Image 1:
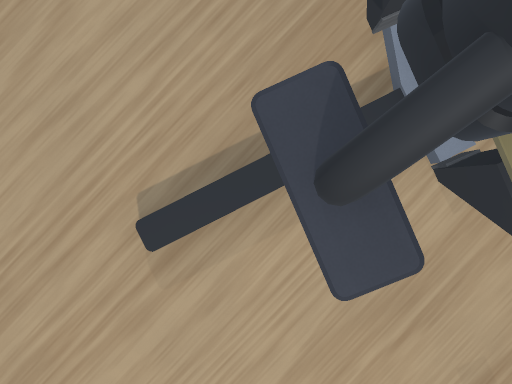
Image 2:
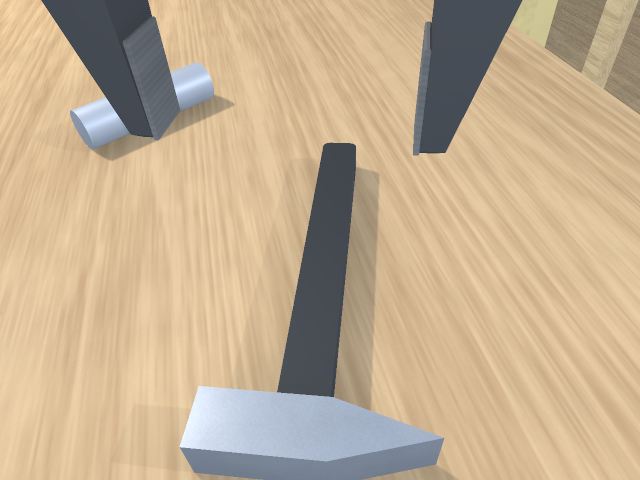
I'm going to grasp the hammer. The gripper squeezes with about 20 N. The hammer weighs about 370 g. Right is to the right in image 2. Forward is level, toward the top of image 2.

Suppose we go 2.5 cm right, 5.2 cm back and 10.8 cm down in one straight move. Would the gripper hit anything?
Yes.
